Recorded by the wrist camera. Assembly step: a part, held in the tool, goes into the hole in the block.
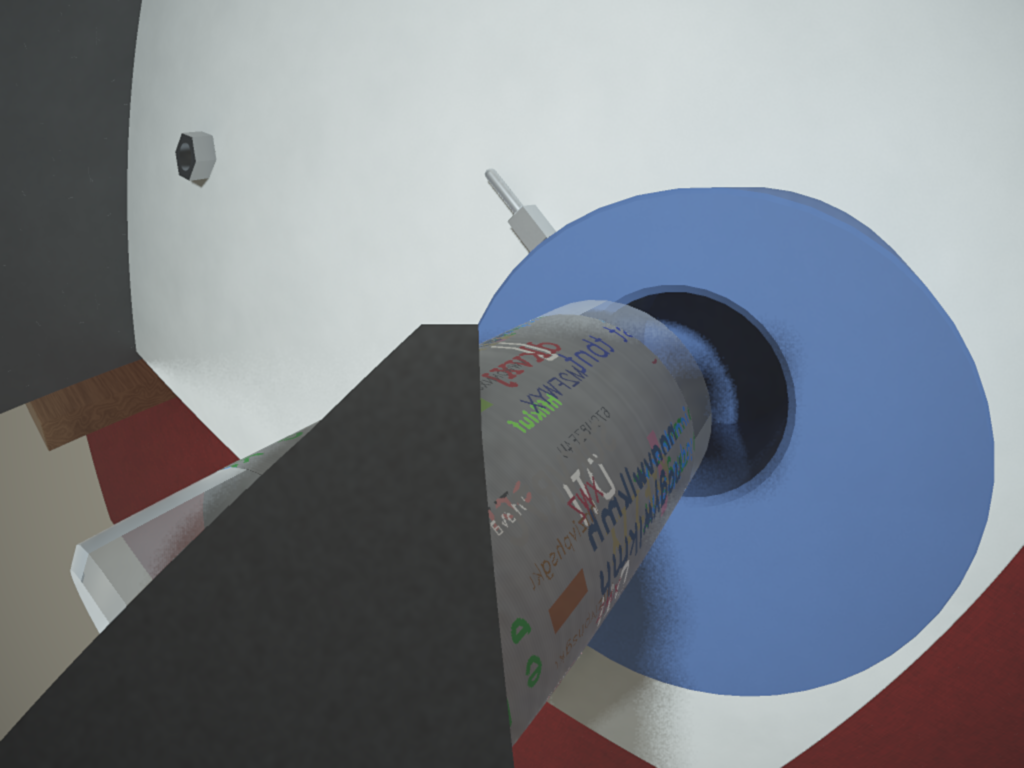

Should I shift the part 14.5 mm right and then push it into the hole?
Yes. It's already straight, so go ahead.
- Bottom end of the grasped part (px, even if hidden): [607, 405]
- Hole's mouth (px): [677, 403]
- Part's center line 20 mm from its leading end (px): [569, 440]
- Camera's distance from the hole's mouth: 13.8 cm
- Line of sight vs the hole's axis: 27 degrees
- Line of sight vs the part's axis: 32 degrees
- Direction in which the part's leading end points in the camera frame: [0.53, -0.32, 0.78]
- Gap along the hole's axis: 10.2 mm
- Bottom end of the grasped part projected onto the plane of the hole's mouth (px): [623, 391]
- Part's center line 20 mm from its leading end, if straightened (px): [569, 440]
